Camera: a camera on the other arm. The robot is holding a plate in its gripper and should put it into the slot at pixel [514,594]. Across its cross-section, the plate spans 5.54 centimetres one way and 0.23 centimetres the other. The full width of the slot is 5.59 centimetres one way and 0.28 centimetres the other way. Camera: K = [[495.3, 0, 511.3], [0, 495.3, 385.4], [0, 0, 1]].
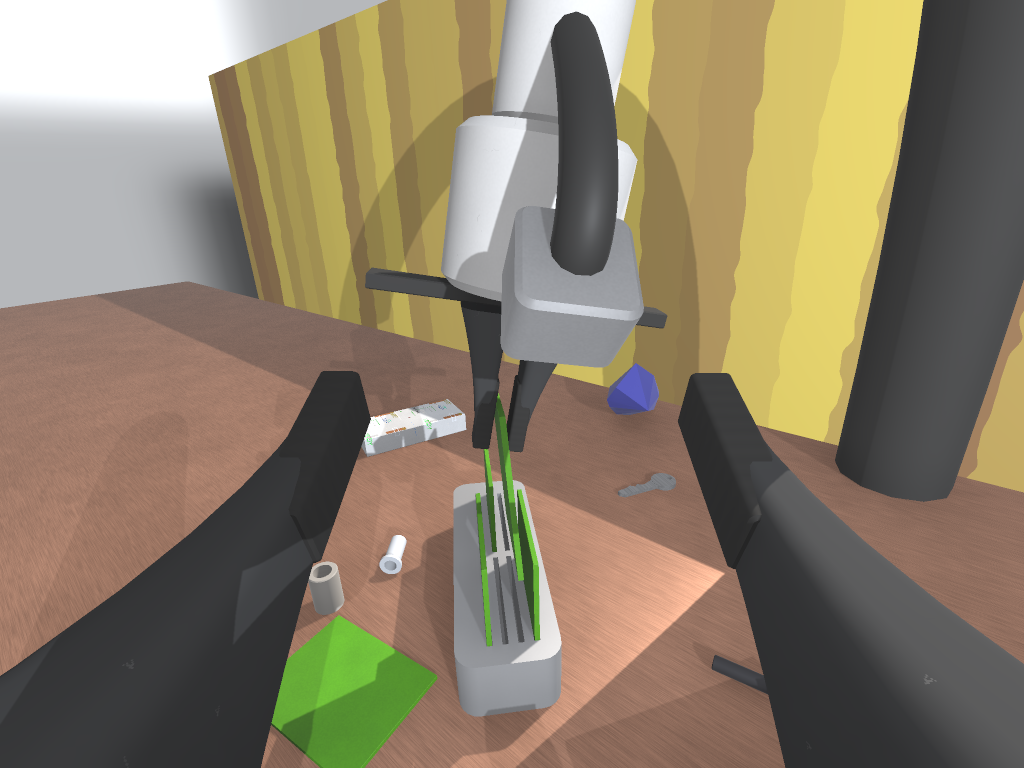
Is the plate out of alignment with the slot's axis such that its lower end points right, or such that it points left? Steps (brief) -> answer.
Lower end at (514, 543)
50 mm back along its center line: (502, 442)
If it were straight, that would be at (510, 448)
The difference has a component of 7.8 px left
At about 2.32 px/mm, that's 7.8 / 2.32 = 3.4 mm
Its rear end leans asin(3.4 / 50) = 4° that way, so its lower end points right
Answer: right

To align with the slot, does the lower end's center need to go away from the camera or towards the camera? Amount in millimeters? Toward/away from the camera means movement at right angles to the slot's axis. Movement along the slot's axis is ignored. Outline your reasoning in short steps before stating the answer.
Lower end at (514, 543), slot at (514, 594)
Gap along the axis ≈ 34.7 mm
Pushed straight in, it lands at (516, 600)
Its miss has a component of 6.0 px towards the camera
Scale that way ≈ 1.57 px/mm
Offset = 6.0 / 1.57 = 3.8 mm
Answer: 3.8 mm away

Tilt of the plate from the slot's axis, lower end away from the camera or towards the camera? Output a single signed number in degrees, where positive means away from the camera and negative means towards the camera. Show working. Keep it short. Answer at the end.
Lower end at (514, 543)
50 mm back along its center line: (502, 442)
If it were straight, that would be at (510, 448)
The difference has a component of 7.1 px away from the camera
At about 1.13 px/mm, that's 7.1 / 1.13 = 6.3 mm
Its rear end leans asin(6.3 / 50) = 7° that way, so its lower end points towards the camera
Answer: -7
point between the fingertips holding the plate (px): (496, 443)
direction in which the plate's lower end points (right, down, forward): [0.10, 0.96, 0.26]
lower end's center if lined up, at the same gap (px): (511, 538)
